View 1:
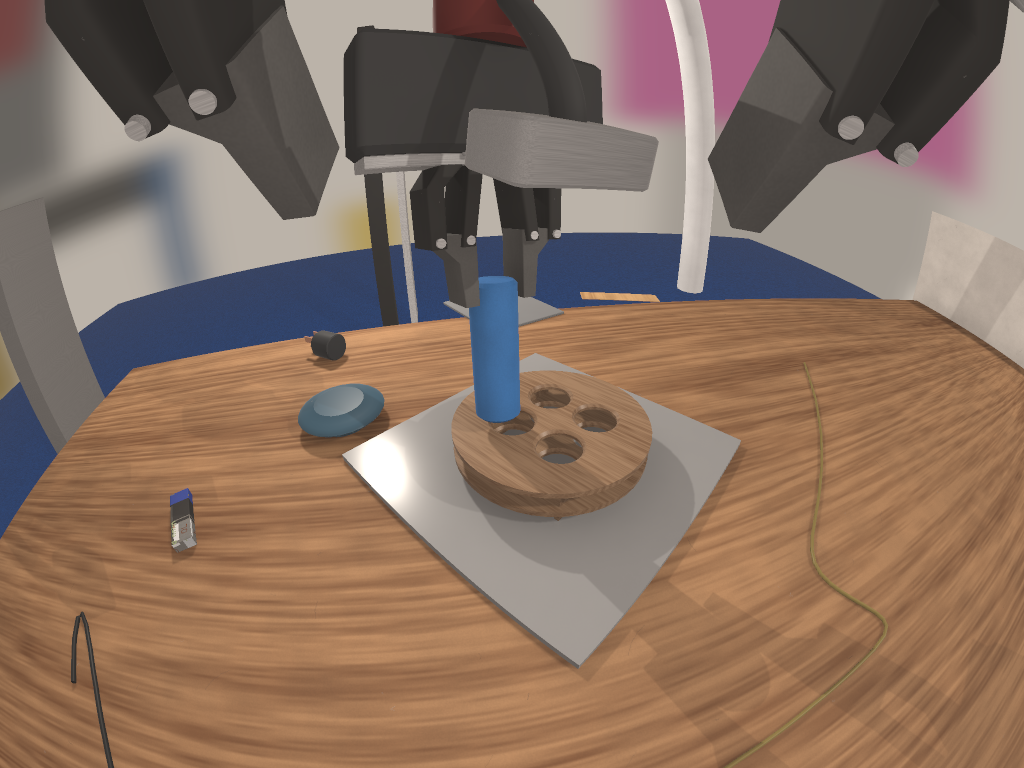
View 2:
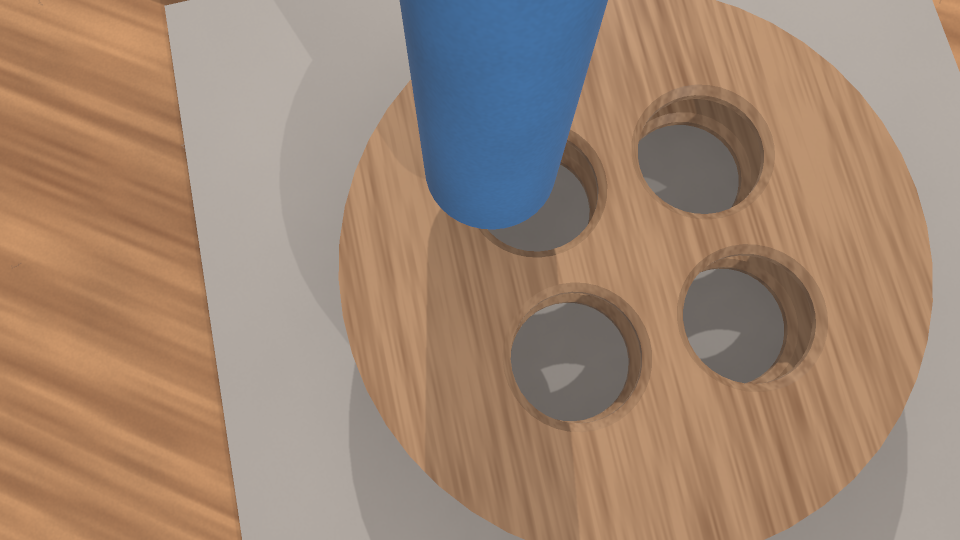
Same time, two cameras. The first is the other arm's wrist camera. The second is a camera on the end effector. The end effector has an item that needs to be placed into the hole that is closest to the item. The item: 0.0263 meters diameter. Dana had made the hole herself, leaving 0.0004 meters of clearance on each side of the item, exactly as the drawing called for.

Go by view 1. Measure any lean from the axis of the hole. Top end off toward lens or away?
away
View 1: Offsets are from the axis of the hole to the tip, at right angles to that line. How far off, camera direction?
4.4 mm too close to the camera.
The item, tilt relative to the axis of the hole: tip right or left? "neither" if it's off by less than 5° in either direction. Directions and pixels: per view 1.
neither
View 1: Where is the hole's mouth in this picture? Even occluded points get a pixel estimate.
(512, 419)
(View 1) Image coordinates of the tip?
(498, 413)
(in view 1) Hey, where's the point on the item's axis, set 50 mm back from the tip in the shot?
(494, 332)
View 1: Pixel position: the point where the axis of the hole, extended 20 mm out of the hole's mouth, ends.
(512, 392)
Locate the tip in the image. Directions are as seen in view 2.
(490, 172)
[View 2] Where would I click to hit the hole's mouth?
(535, 187)
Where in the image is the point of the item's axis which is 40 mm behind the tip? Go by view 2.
(498, 55)
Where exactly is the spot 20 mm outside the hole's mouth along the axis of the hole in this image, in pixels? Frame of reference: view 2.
(540, 154)
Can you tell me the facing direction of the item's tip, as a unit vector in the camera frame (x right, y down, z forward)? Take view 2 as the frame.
[-0.02, 0.28, 0.96]
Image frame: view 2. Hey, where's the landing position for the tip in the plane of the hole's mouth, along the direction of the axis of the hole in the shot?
(491, 184)
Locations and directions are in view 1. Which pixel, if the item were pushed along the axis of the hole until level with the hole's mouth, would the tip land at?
(498, 424)
